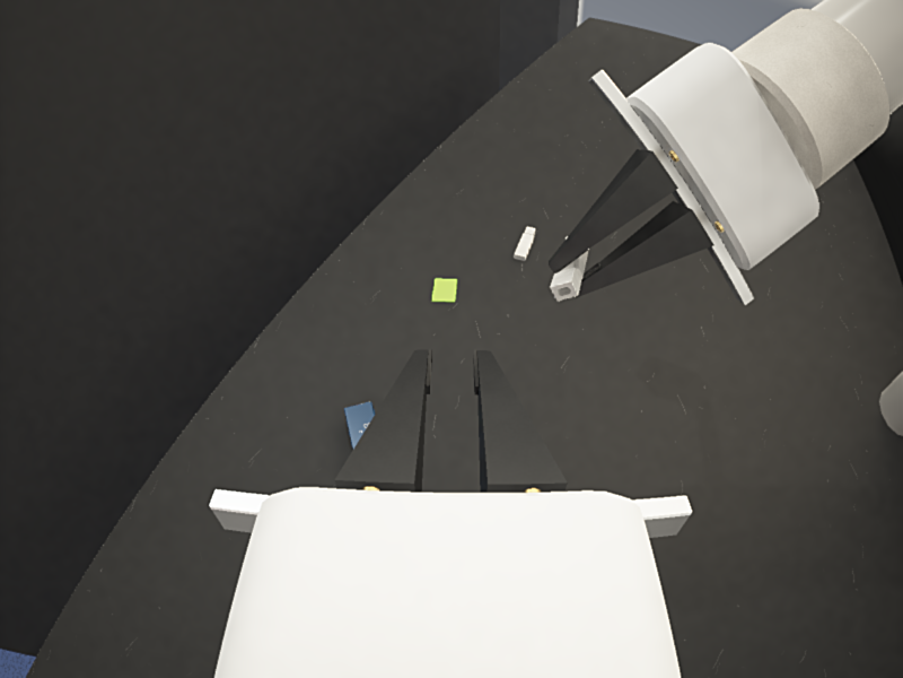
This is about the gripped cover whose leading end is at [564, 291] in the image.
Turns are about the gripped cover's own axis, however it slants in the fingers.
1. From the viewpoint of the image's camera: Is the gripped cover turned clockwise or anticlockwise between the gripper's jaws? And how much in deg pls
Clockwise, 14°
